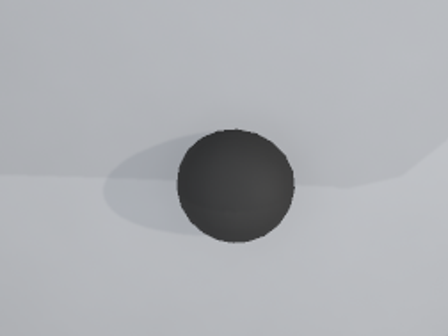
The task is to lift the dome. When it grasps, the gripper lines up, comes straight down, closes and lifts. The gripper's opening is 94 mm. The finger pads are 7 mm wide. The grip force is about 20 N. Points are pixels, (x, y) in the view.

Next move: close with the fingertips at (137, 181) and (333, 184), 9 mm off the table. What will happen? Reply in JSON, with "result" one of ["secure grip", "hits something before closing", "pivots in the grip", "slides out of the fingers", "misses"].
{"result": "secure grip"}
